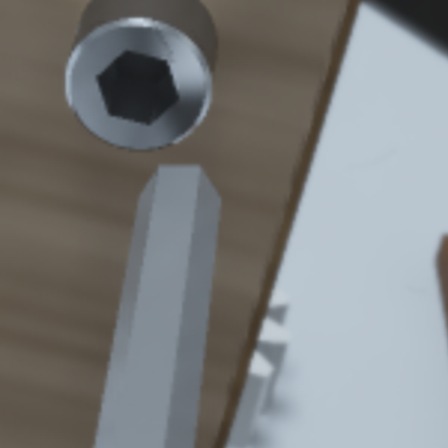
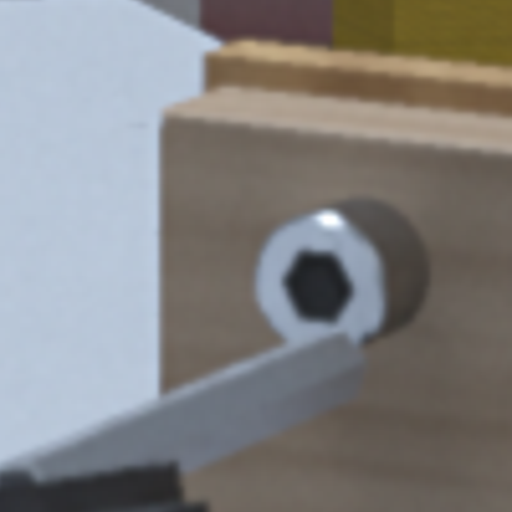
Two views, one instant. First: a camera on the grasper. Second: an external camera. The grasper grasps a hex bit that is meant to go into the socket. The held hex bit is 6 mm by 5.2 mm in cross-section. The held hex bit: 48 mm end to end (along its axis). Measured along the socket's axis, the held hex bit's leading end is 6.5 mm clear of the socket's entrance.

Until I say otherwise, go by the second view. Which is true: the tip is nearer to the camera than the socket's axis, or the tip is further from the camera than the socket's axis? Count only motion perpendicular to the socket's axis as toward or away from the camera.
nearer
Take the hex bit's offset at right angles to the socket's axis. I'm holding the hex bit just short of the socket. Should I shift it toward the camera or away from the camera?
I should shift it away from the camera.
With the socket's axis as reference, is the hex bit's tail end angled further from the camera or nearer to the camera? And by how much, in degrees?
0°
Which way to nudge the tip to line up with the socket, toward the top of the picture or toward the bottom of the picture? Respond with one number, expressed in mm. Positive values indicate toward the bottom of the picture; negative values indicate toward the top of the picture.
-6
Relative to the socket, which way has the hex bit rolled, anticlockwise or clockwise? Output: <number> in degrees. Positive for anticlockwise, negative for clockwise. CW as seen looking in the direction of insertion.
+15
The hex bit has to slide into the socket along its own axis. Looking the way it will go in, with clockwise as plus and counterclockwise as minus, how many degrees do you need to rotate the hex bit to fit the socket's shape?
+15°
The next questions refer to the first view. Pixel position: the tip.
(180, 195)
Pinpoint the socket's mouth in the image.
(137, 87)
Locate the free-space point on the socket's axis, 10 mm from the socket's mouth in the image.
(125, 151)
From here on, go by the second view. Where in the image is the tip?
(335, 365)
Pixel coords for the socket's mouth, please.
(317, 286)
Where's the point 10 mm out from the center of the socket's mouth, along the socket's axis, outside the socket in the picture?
(257, 310)
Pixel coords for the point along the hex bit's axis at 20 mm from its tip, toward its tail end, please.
(210, 418)
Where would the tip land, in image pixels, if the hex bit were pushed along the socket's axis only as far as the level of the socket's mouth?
(373, 348)
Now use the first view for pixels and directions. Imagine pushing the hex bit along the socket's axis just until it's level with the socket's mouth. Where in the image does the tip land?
(186, 152)
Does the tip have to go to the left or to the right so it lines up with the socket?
left
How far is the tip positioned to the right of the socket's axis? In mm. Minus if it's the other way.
+4
